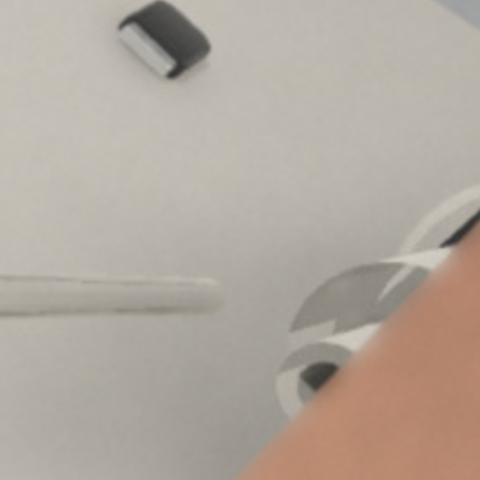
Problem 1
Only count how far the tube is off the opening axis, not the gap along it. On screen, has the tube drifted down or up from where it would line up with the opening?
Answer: Up

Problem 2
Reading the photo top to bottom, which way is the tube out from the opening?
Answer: Toward the top

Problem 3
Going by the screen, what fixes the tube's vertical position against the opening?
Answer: Bring it lower

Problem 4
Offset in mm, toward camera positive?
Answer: 6.9 mm

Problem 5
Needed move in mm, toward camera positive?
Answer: -6.9 mm

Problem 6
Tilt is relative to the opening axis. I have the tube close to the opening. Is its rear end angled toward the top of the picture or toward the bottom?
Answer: Top

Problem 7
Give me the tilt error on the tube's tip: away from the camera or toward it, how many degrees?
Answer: Away from the camera, 2°

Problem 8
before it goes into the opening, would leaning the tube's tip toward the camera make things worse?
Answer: no

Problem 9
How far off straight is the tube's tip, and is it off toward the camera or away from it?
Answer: 2°, away from the camera
